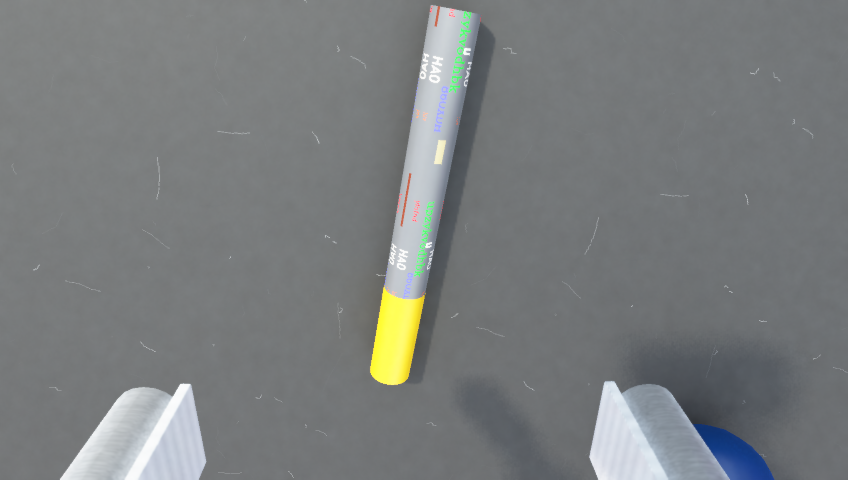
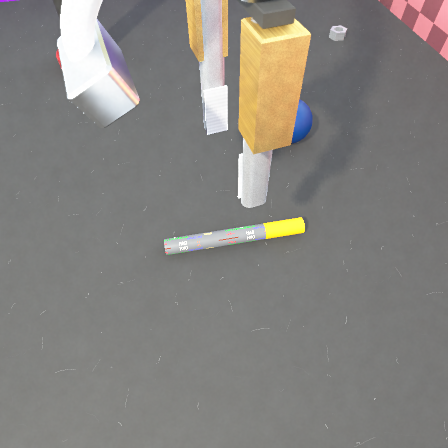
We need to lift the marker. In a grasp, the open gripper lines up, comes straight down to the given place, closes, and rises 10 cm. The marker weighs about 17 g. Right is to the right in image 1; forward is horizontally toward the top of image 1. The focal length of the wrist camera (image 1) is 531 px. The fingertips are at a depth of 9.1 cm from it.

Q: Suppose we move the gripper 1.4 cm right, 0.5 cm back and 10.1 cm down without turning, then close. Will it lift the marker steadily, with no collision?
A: No.
